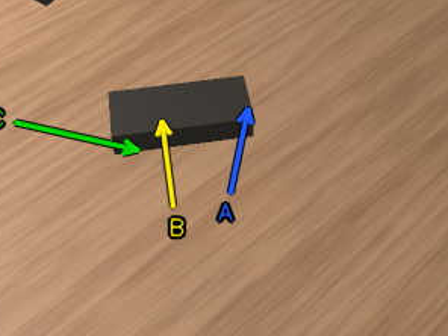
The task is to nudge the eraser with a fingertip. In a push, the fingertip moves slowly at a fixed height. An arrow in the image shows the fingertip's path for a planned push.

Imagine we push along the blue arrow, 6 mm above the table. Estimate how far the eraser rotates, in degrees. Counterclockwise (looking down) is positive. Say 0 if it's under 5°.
30
